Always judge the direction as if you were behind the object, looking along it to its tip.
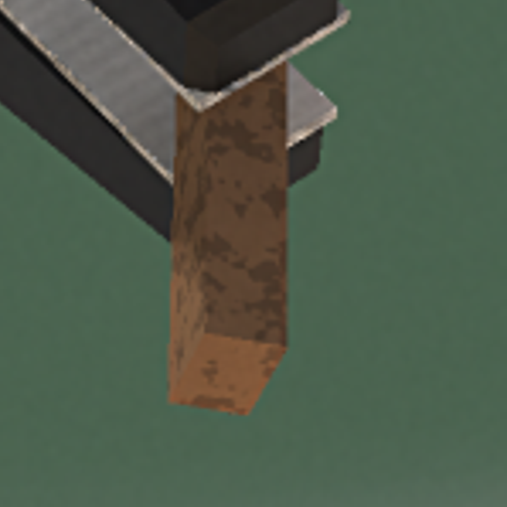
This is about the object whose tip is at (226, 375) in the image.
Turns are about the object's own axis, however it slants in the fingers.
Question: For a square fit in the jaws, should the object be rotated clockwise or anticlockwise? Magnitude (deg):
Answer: 14 deg clockwise
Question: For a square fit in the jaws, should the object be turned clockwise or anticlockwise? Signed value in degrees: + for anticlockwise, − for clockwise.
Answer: -14
